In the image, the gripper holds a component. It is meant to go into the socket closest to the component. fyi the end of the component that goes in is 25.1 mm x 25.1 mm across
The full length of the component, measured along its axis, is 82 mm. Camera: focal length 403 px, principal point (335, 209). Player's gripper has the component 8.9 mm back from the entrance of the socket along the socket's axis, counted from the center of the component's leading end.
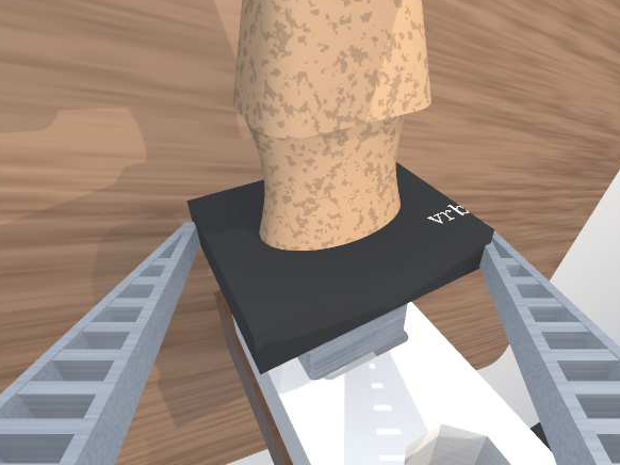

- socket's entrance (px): (345, 323)
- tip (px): (333, 327)
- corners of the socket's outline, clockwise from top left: (283, 309), (359, 277), (411, 338), (325, 382)
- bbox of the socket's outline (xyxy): [283, 277, 411, 382]
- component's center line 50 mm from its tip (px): (333, 148)
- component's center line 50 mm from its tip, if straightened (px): (333, 148)
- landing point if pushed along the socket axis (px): (333, 349)

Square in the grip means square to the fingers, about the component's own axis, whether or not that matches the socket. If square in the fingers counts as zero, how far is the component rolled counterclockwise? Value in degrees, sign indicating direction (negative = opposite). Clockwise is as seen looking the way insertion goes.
30

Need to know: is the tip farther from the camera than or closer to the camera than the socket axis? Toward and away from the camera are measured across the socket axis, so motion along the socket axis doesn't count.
closer

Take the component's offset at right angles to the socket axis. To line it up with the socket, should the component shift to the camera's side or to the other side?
the other side

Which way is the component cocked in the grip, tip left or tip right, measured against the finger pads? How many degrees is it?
0°

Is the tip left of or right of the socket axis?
left

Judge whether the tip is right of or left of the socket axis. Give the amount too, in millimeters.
left, 3.1 mm

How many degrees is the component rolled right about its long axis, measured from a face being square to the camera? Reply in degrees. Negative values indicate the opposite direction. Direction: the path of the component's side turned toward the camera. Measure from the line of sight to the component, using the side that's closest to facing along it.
30
